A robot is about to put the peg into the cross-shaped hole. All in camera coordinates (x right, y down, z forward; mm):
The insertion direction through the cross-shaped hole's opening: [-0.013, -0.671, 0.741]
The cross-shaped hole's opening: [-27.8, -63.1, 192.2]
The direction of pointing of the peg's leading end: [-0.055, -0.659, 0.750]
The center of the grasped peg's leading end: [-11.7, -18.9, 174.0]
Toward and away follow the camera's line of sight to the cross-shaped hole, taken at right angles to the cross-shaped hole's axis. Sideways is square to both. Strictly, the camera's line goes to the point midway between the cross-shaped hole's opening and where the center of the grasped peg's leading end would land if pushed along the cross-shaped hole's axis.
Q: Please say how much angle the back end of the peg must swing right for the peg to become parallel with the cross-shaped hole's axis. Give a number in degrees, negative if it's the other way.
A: -2
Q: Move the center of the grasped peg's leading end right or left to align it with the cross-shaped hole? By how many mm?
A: 19.2 mm left
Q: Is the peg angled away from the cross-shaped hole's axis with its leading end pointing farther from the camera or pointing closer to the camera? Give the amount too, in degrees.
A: 1° farther
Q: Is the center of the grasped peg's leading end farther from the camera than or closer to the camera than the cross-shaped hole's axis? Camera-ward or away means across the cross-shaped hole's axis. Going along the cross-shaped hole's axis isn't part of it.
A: farther
